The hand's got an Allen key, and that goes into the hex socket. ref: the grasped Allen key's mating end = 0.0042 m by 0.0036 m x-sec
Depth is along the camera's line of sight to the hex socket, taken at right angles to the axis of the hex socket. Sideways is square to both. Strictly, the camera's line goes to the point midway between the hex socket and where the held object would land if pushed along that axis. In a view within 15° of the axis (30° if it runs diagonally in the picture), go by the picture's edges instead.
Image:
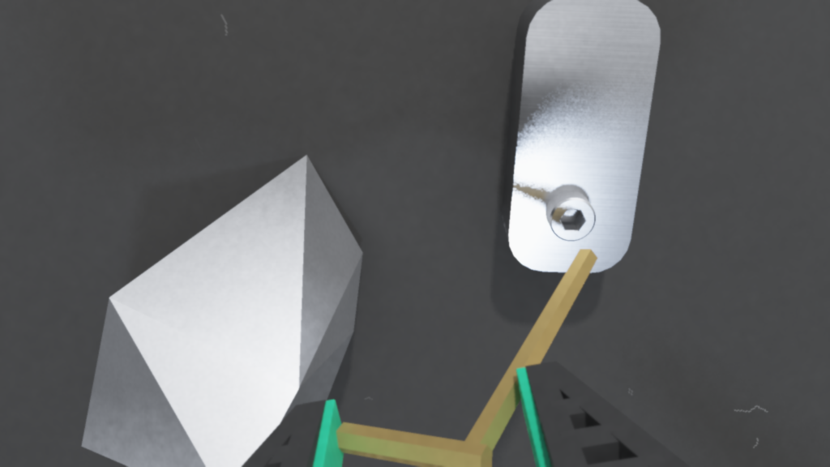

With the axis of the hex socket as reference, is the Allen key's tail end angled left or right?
Left

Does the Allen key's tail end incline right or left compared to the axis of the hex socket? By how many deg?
26° left

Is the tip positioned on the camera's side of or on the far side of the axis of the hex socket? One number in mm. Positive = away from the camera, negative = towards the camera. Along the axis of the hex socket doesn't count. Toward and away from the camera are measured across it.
3.3

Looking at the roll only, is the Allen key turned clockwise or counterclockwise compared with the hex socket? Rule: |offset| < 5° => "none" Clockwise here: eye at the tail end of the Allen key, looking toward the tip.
Counterclockwise

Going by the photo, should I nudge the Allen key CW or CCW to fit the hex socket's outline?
Nudge it 13° CW.
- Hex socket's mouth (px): x=572, y=220
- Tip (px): x=587, y=257
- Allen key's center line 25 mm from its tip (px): x=546, y=327
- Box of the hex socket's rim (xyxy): [560, 209, 584, 230]
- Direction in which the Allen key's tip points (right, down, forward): [0.44, -0.43, 0.79]
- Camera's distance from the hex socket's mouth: 15.5 cm
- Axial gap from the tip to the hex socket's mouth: 11.0 mm
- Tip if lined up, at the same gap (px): x=583, y=240
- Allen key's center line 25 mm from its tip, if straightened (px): x=619, y=318
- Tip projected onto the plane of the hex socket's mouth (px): x=575, y=236
